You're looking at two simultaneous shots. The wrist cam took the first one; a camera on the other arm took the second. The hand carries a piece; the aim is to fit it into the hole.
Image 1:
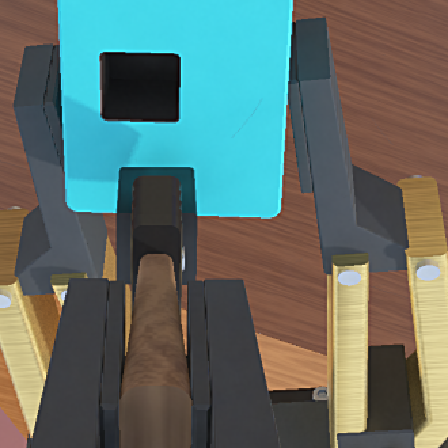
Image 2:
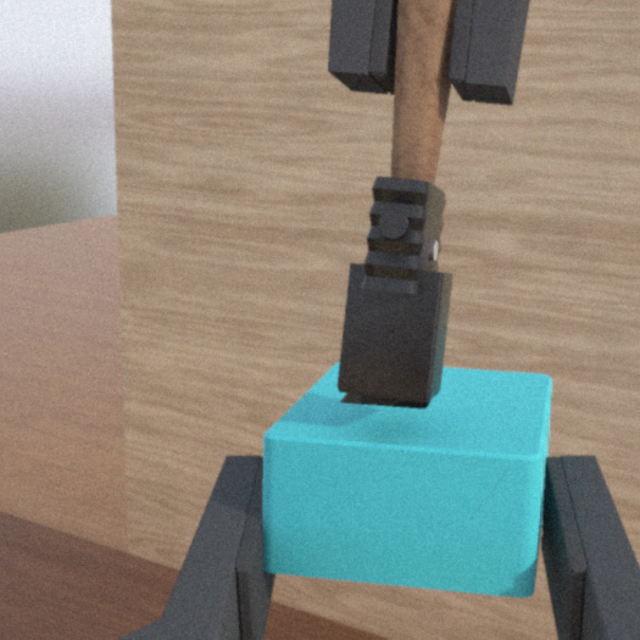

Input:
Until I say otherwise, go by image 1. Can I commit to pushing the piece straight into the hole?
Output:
Not yet. Swing the piece's tail end 2 deg left and 8 deg farther from the camera, pivoting on its tip. Move the piece 4.9 mm left and 18.3 mm closer to the camera. Then push it straight in.
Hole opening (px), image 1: (140, 87)
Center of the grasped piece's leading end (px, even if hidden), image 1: (156, 199)
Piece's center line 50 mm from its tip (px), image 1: (155, 371)
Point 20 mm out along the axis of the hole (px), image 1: (131, 152)
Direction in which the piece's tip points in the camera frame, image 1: [0.00, -0.34, 0.94]
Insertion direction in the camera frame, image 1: [0.05, -0.47, 0.88]
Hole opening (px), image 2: (389, 395)
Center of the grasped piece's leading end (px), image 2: (389, 392)
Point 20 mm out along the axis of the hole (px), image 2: (394, 267)
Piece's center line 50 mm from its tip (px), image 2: (429, 29)
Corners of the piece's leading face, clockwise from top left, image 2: (338, 391), (355, 383), (438, 393), (427, 403)
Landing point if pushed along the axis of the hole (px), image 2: (388, 429)
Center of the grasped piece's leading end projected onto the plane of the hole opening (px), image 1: (158, 182)
